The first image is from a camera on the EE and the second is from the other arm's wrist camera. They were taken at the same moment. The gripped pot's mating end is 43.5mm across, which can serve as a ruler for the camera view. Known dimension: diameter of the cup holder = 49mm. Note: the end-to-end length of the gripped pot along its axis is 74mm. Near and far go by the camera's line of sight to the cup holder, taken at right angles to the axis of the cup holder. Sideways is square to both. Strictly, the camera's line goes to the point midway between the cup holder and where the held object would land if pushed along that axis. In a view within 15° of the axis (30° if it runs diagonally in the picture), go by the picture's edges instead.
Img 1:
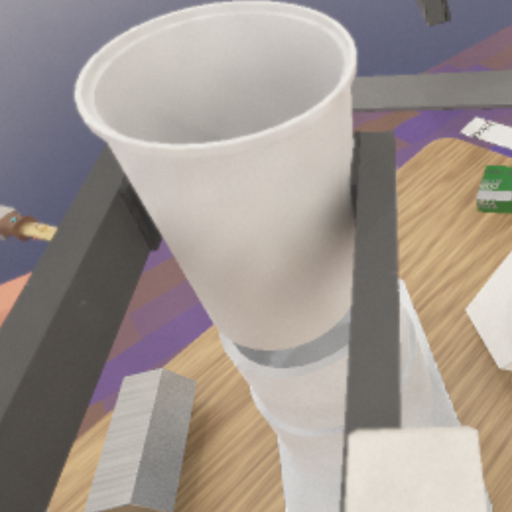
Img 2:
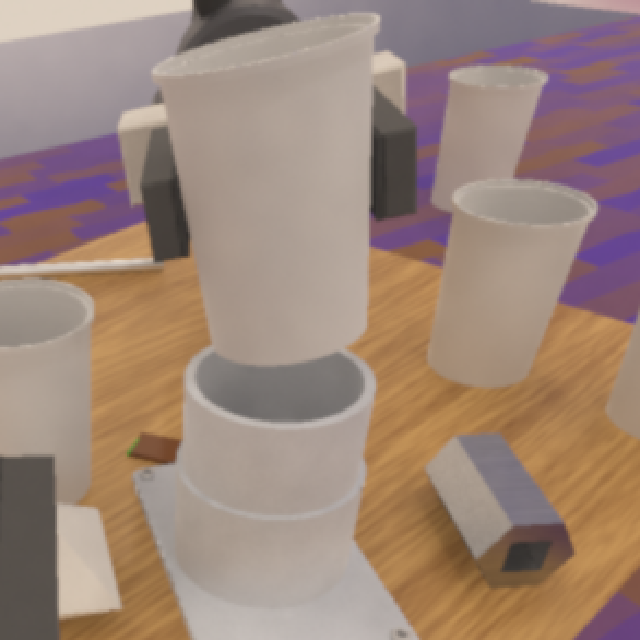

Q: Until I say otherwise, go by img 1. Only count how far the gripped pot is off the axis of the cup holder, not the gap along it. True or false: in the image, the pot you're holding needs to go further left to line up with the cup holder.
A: False
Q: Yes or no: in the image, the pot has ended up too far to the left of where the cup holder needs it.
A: Yes
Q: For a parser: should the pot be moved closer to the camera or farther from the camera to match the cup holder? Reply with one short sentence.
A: It should be moved farther from the camera.
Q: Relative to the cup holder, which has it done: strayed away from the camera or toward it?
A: toward
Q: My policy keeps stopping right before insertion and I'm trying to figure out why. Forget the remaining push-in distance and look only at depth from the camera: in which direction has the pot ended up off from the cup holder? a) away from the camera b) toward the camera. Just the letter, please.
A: b
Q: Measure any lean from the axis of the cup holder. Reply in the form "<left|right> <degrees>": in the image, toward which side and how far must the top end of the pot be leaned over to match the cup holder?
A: left 7.0
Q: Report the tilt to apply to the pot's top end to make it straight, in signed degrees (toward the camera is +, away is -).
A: -8.4°
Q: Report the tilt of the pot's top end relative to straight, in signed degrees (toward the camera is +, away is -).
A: +8.4°
